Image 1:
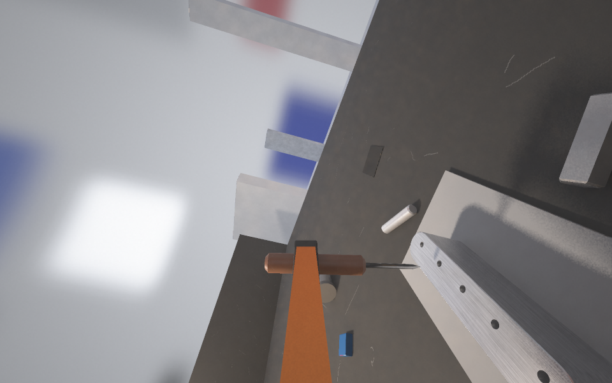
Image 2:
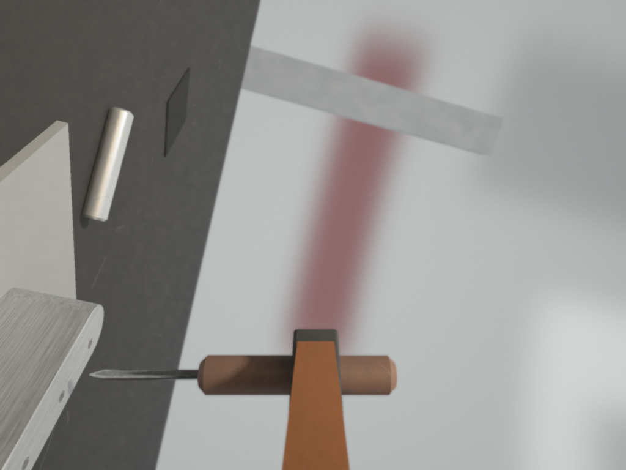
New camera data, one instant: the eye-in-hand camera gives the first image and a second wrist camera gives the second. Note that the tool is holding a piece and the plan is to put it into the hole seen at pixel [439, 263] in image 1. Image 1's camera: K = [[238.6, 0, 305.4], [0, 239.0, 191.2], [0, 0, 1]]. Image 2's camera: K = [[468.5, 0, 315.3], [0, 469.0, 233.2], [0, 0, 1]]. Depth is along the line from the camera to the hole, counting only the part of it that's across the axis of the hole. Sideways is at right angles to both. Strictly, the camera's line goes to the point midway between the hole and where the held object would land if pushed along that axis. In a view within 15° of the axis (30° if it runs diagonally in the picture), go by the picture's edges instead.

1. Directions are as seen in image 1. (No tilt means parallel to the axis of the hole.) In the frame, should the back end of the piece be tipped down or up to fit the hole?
up
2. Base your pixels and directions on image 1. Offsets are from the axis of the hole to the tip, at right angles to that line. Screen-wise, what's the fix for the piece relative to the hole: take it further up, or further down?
Take it further up on the screen.
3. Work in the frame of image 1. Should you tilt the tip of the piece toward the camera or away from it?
away
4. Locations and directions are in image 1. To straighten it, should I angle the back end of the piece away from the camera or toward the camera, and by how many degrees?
Toward the camera, 9 degrees
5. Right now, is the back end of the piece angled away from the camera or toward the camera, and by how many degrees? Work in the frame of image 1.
Away from the camera, 9 degrees
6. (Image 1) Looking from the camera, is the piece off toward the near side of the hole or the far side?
Far side
